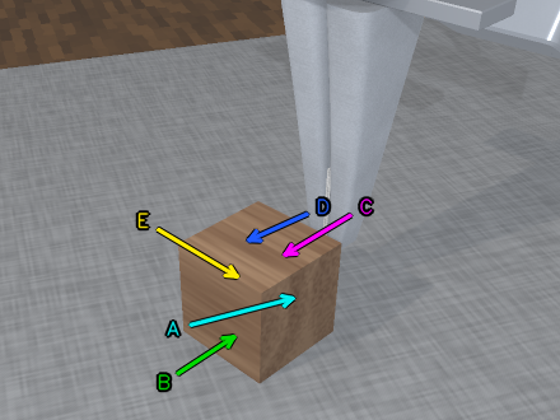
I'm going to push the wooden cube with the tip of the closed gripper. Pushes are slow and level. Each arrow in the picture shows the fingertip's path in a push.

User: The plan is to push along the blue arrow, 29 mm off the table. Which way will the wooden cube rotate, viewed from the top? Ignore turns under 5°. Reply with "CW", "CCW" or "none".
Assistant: CCW
